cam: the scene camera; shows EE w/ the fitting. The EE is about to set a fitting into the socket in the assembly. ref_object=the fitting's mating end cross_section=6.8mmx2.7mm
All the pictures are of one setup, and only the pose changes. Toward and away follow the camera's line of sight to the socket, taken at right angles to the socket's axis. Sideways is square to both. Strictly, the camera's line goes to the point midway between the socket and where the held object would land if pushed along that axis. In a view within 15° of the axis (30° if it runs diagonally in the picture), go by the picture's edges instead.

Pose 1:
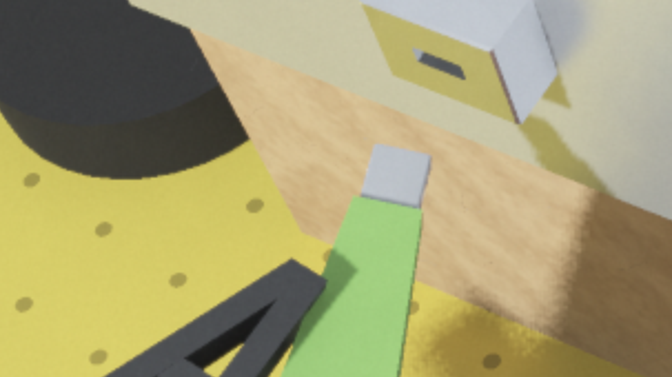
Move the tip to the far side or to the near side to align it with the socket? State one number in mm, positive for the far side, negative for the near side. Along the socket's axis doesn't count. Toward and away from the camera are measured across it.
-3
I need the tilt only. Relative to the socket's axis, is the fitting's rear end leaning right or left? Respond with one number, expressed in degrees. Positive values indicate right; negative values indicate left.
18.2
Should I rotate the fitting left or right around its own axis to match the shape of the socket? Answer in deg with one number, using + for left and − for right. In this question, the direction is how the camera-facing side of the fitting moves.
16.6
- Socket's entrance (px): [439, 64]
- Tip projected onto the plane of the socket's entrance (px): [454, 86]

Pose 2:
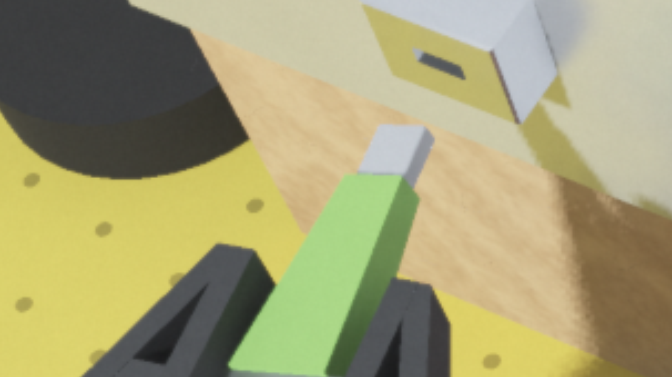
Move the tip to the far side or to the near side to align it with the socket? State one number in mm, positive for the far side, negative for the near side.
-1
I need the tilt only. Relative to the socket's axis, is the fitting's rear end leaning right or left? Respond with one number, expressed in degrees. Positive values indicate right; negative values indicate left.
10.4
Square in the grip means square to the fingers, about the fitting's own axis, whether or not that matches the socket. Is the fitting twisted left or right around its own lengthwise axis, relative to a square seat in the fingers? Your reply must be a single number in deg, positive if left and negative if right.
13.8
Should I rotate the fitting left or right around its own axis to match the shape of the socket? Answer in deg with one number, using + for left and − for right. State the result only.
-13.8
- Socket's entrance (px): [439, 64]
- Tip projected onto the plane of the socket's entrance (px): [449, 75]

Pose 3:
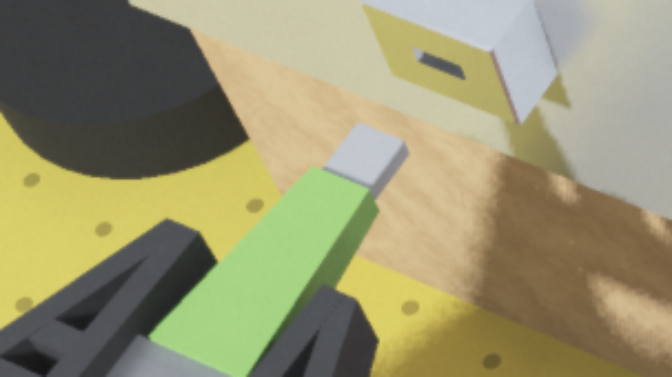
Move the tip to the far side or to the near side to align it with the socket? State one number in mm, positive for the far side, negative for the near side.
0
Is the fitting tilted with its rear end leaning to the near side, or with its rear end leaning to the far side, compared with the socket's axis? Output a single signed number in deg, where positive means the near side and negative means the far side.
0.0
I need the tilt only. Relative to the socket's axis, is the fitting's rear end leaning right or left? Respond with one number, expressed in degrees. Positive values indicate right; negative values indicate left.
0.0
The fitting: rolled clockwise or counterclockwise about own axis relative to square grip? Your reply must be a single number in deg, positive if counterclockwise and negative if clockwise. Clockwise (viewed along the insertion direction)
0.0
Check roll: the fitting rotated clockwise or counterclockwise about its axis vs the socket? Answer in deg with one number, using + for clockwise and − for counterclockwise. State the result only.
0.0
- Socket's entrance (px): [439, 64]
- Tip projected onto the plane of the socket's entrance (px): [439, 64]

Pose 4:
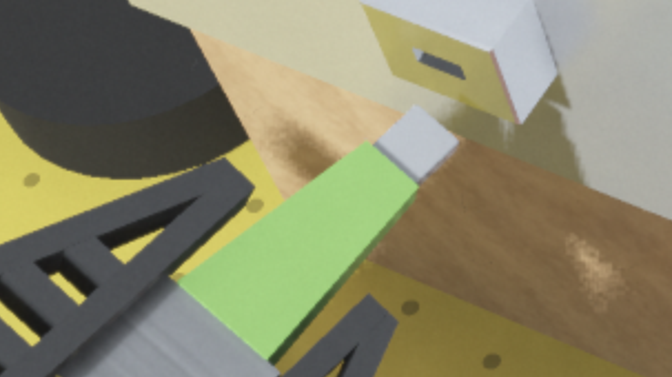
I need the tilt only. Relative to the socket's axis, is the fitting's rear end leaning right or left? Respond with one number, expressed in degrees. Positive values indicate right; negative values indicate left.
-9.3
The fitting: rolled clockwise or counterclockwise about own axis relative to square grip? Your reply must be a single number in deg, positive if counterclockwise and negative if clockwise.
8.1
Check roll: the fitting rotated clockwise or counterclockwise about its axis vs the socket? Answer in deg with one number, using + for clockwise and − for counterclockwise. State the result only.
25.0
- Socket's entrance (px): [439, 64]
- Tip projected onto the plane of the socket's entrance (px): [469, 83]

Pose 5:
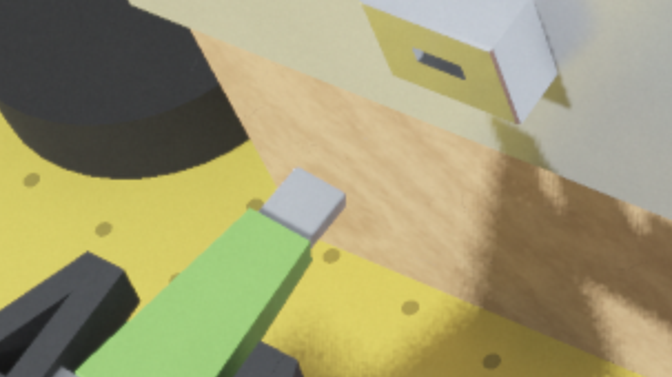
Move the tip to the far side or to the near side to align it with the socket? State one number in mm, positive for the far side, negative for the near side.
-2
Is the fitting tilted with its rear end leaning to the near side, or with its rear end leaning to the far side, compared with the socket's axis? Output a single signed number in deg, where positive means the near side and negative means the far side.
3.3
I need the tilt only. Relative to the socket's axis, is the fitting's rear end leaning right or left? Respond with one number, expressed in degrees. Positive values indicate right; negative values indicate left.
-2.3
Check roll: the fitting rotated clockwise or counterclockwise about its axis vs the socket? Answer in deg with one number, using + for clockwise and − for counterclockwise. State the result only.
13.5
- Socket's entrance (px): [439, 64]
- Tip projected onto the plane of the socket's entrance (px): [419, 56]

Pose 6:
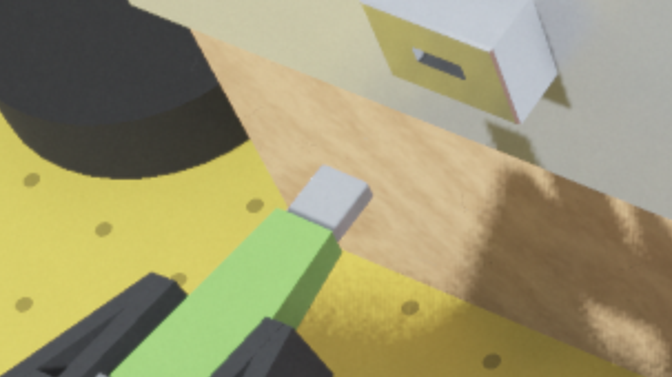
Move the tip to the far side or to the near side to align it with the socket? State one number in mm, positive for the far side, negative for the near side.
-6
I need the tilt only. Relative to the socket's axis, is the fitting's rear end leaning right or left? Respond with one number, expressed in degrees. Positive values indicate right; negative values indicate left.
-0.9
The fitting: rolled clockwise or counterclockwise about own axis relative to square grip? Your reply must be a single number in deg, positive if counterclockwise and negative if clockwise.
-17.4
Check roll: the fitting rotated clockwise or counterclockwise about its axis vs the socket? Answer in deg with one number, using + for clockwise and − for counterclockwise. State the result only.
-0.1
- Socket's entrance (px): [439, 64]
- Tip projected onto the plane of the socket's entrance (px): [423, 79]

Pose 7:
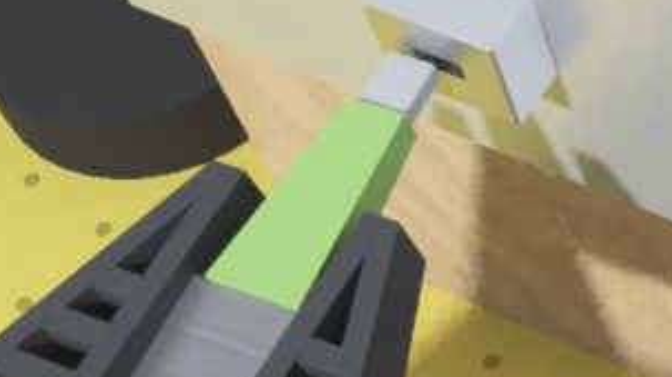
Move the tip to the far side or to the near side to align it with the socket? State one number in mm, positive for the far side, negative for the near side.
-2
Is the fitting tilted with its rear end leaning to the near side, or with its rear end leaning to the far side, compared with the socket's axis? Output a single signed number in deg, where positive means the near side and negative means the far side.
-2.4
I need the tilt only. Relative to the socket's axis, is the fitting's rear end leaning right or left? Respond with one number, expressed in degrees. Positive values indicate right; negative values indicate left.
4.6
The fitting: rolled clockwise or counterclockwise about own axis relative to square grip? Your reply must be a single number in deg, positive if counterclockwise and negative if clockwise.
0.0
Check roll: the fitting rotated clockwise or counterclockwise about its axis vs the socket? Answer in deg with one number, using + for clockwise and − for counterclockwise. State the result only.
-3.5
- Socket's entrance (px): [439, 64]
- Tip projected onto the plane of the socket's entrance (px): [419, 58]

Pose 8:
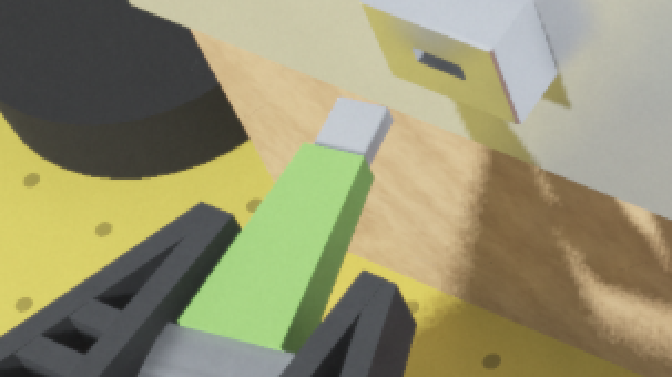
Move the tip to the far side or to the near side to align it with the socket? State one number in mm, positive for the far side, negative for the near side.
-10
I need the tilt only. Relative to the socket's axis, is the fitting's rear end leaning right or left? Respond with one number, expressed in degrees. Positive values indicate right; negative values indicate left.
8.1
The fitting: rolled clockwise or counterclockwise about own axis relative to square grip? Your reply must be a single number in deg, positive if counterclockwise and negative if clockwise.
-0.1
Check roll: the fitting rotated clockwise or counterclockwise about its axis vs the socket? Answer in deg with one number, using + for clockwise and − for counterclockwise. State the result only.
0.0
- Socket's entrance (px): [439, 64]
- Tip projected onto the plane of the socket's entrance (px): [393, 72]
